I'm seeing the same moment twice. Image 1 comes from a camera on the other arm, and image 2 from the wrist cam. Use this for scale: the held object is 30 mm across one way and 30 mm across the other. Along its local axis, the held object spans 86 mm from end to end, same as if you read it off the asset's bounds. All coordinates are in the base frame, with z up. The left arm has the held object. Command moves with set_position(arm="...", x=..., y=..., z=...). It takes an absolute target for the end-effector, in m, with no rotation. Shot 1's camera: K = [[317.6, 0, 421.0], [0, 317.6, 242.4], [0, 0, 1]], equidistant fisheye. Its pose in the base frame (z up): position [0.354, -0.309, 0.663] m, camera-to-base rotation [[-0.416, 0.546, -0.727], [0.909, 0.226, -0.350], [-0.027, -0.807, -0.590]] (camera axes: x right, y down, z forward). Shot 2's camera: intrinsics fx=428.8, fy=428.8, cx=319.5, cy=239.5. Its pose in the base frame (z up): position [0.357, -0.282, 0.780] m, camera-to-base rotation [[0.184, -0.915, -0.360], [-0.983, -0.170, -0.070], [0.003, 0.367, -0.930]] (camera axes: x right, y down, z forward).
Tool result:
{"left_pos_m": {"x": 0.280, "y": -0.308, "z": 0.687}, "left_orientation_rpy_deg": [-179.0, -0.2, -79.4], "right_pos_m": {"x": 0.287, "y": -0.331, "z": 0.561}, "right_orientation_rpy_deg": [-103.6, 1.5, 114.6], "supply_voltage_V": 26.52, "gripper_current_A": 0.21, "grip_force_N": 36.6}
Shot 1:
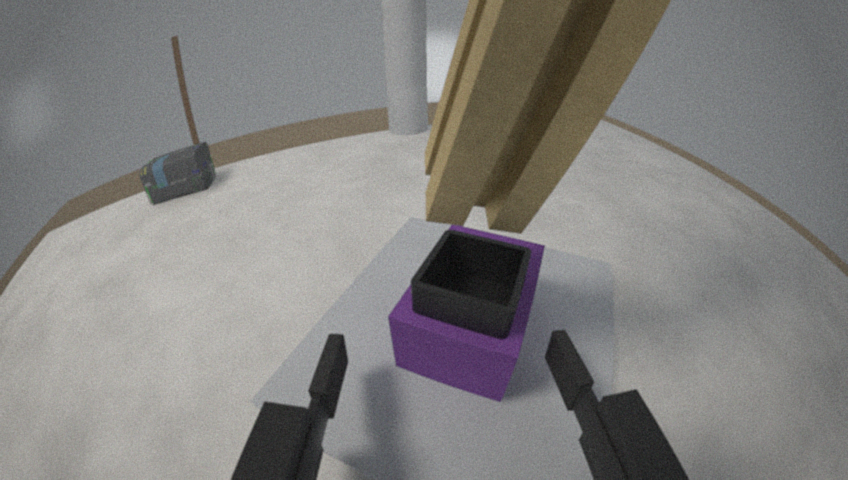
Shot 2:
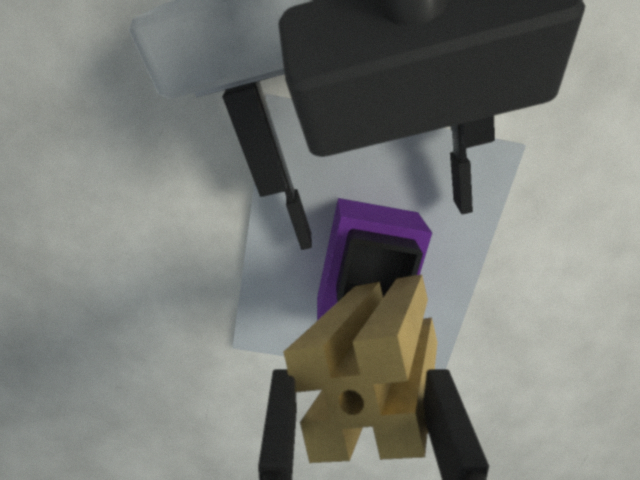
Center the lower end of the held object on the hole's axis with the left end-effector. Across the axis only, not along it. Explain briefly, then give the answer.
Now at {"x": 0.280, "y": -0.308, "z": 0.687}
Move by {"x": 0.003, "y": 0.005, "z": 0.000}
x: 0.280 + 0.003 = 0.283
y: -0.308 + 0.005 = -0.303
z: 0.687 + 0.000 = 0.687
So: set_position(arm="left", x=0.283, y=-0.303, z=0.687)

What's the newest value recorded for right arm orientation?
[-103.6, 1.5, 114.6]

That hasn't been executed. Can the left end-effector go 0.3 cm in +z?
set_position(arm="left", x=0.280, y=-0.308, z=0.690)
